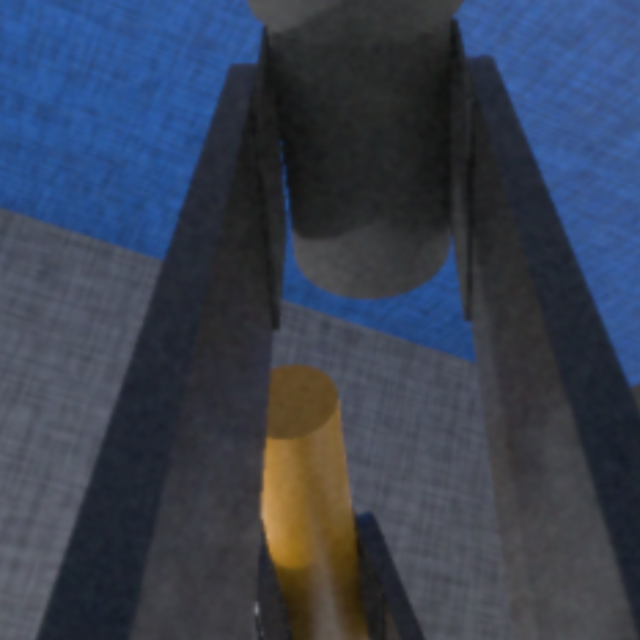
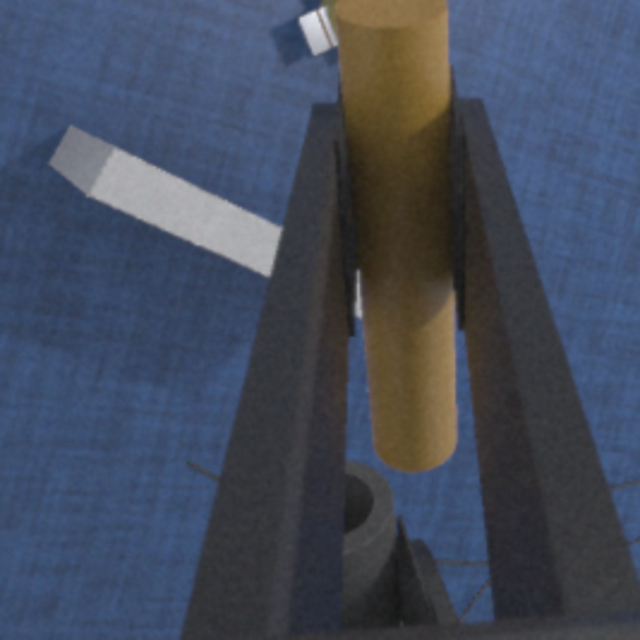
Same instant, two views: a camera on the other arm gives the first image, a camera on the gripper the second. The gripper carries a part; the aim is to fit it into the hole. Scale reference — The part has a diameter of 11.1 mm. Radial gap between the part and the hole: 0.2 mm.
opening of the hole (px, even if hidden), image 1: (372, 246)
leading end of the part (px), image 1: (289, 400)
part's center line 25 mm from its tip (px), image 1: (311, 531)
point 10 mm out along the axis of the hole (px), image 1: (376, 309)
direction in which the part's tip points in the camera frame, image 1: [-0.02, -0.80, -0.59]
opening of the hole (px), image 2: (333, 503)
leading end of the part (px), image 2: (415, 439)
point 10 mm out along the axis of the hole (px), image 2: (328, 453)
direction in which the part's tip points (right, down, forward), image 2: [0.00, 0.85, 0.53]
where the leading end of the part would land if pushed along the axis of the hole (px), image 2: (418, 523)
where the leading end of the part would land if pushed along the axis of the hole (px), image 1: (275, 299)
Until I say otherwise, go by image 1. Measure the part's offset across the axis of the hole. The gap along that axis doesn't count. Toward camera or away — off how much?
7 mm toward the camera.
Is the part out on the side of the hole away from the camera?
No
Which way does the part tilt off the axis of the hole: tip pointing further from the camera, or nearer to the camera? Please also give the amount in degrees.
1 degree further
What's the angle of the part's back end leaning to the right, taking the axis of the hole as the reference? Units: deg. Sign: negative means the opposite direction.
1
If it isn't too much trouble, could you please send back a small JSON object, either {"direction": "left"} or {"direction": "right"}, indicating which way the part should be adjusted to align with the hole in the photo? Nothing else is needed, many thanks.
{"direction": "right"}
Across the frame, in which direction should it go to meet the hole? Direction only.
right
